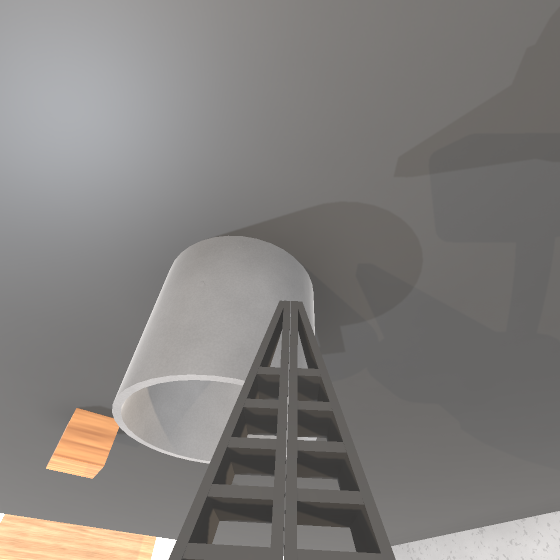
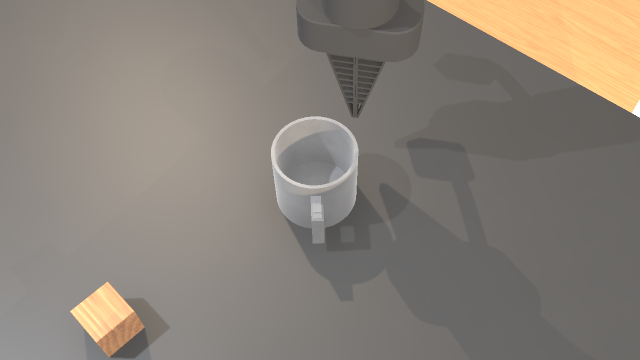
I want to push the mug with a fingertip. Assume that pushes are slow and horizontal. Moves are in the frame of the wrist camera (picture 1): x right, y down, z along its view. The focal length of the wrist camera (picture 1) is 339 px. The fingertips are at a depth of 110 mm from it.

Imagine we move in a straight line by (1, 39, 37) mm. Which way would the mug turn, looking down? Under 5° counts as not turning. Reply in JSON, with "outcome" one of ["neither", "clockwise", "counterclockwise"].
{"outcome": "clockwise"}

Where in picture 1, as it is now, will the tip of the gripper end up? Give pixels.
(290, 393)

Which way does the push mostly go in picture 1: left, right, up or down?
down

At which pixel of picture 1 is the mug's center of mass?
(236, 345)

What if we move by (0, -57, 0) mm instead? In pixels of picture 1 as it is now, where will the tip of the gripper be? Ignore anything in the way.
(290, 134)
